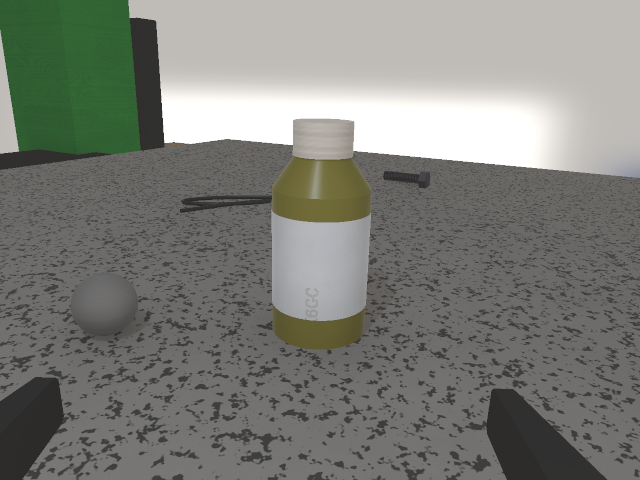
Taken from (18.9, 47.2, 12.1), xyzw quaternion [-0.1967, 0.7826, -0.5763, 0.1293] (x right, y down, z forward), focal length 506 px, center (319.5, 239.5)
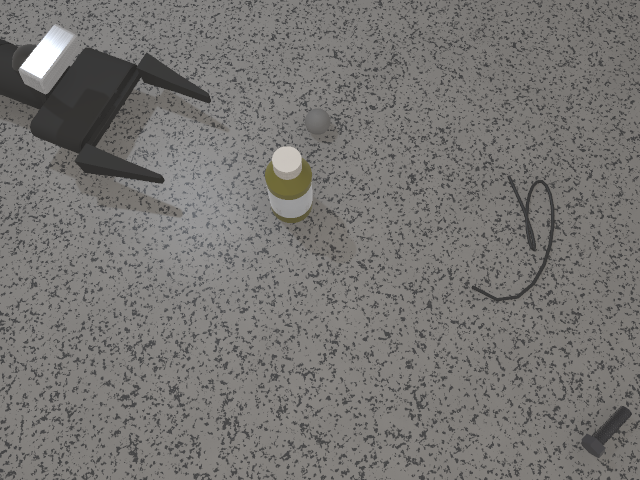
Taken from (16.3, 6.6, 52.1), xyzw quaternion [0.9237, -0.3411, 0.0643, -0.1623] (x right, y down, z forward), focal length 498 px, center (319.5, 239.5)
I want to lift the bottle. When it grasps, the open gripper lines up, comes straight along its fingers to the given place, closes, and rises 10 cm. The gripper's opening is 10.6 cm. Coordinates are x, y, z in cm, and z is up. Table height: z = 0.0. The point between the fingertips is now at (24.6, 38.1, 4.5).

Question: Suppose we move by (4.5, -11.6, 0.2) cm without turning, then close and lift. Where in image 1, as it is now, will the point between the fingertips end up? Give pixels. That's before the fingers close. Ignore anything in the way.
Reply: (323, 242)

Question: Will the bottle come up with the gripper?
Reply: Yes

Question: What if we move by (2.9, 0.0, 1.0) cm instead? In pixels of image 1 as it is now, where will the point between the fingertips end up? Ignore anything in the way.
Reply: (181, 338)

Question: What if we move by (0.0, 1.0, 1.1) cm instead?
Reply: (252, 382)

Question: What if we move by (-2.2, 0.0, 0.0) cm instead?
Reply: (354, 430)

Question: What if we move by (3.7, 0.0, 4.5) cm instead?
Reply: (149, 207)

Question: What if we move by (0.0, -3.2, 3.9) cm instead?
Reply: (335, 223)

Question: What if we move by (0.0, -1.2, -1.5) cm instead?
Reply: (298, 425)

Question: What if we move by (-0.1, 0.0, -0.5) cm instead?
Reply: (277, 421)

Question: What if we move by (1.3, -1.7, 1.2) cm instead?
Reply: (269, 321)
